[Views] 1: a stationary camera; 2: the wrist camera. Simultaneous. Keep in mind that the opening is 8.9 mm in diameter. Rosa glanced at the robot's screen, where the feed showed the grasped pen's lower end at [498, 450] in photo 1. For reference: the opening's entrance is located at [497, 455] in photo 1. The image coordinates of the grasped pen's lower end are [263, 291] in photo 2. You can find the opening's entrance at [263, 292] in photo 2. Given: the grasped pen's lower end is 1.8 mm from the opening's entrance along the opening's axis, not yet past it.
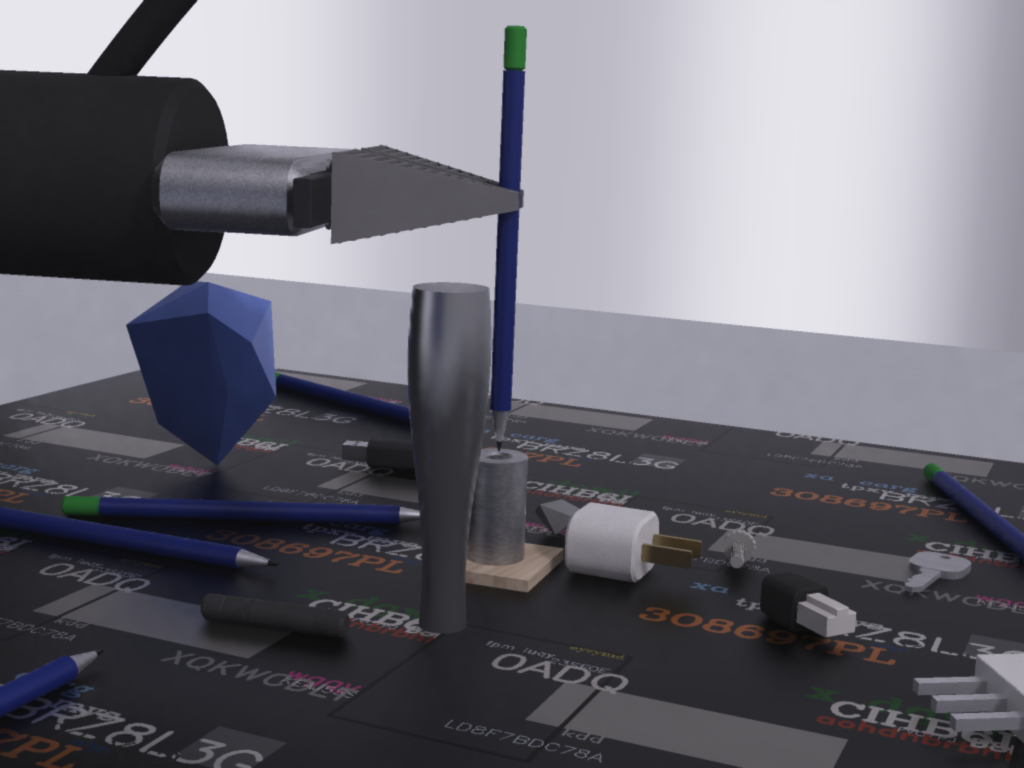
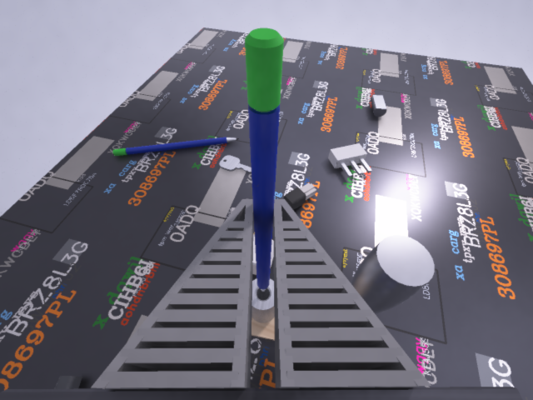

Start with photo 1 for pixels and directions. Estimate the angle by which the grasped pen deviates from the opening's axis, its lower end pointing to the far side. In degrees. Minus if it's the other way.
0
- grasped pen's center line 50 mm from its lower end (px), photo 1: [504, 311]
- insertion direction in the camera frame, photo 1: [-0.03, 0.98, 0.20]
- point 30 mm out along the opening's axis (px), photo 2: [263, 275]
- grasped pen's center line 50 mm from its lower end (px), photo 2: [263, 257]
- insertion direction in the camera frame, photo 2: [-0.01, 0.59, 0.81]
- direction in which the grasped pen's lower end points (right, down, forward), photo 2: [-0.01, 0.59, 0.81]
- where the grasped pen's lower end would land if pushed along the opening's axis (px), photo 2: [263, 292]
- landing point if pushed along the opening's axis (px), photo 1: [498, 455]
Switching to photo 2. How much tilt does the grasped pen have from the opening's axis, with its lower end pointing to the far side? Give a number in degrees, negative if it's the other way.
0
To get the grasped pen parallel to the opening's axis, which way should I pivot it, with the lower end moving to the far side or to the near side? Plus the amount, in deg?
0°
